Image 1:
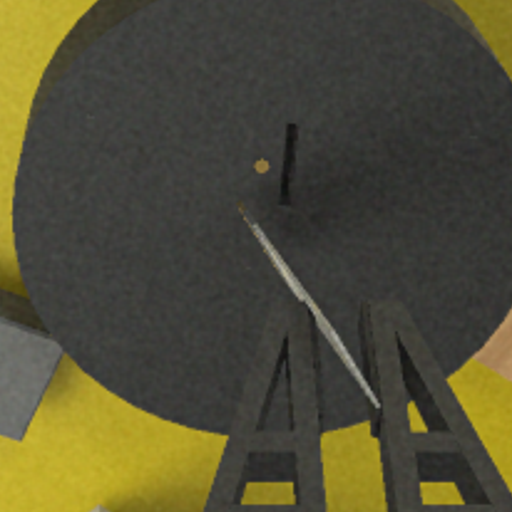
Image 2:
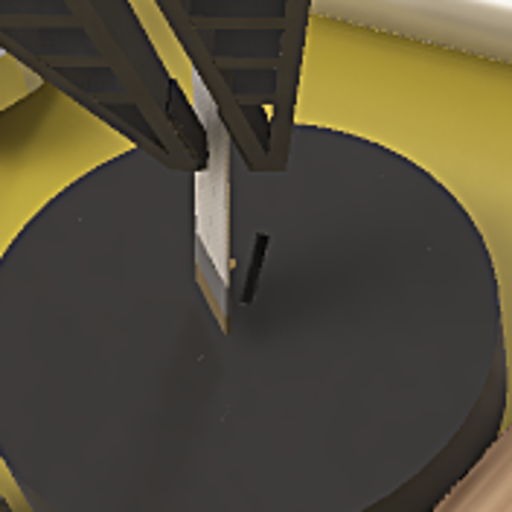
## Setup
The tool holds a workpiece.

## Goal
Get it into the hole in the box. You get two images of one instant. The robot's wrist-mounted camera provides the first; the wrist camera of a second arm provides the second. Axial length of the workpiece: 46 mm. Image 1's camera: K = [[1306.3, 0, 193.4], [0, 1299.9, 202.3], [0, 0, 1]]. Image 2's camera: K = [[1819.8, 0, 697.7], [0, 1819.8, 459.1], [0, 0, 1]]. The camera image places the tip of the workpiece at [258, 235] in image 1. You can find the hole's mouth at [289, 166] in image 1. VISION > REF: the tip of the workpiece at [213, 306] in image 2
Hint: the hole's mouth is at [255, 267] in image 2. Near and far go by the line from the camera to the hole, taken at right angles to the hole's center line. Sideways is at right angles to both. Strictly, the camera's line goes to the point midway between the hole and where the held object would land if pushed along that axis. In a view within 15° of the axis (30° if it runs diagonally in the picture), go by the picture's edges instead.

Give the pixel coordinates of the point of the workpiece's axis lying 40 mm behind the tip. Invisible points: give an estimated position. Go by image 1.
[341, 349]
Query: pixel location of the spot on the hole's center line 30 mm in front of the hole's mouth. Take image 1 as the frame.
[311, 274]
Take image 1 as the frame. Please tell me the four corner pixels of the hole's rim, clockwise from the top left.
[288, 124], [299, 125], [290, 207], [279, 206]
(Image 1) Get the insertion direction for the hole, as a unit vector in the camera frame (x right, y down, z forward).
[-0.03, -0.46, 0.89]
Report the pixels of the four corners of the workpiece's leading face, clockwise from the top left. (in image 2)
[196, 279], [201, 278], [230, 334], [225, 335]
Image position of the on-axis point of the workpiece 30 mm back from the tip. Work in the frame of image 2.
[211, 150]
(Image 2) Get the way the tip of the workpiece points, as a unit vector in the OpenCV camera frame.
[-0.19, 0.64, 0.75]
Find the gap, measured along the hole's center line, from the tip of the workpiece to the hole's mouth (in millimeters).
2.9 mm
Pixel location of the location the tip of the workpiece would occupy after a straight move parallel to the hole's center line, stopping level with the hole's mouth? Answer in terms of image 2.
[217, 318]
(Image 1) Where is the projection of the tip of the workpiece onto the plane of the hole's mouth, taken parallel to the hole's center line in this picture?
[257, 225]
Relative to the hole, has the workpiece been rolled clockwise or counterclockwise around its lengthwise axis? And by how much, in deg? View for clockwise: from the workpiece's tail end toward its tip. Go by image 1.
counterclockwise, 33°
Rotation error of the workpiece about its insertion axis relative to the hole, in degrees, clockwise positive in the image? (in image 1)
-33
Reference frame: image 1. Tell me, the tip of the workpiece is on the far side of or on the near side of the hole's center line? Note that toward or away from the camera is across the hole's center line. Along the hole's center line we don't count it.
far side
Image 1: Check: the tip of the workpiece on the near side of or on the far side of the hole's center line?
far side
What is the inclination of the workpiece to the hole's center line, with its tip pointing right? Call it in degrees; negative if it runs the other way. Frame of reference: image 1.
-11
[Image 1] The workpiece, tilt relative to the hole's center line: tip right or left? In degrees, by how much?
left, 11°
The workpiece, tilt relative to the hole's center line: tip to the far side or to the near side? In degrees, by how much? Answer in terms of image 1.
far side, 8°
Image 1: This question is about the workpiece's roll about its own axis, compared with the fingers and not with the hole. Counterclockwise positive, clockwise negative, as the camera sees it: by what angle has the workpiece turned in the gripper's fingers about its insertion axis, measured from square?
30°
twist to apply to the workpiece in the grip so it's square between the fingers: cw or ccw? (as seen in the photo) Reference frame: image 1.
cw
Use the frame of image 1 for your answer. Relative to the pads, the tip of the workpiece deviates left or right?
left
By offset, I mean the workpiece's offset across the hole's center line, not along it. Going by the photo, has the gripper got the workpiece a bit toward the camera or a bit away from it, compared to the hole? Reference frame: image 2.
A bit toward the camera, 7.2 mm.
